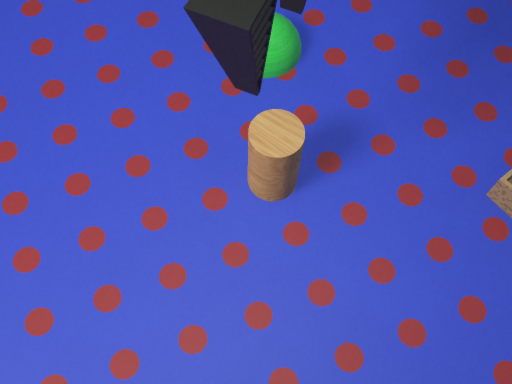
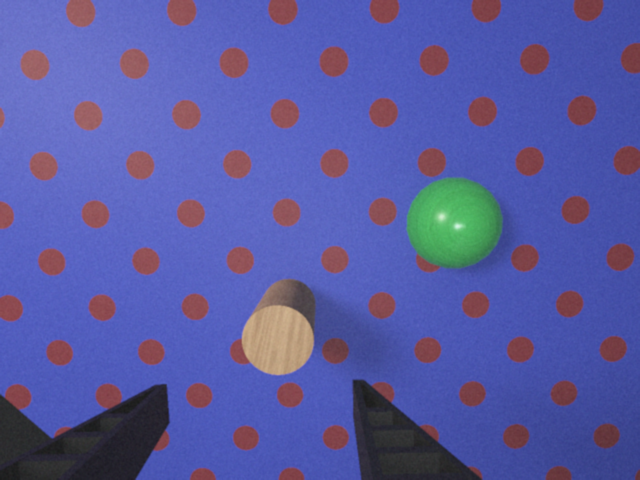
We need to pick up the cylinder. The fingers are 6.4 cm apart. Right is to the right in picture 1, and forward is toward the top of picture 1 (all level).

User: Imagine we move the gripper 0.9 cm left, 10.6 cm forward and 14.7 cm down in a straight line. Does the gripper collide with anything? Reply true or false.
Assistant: true
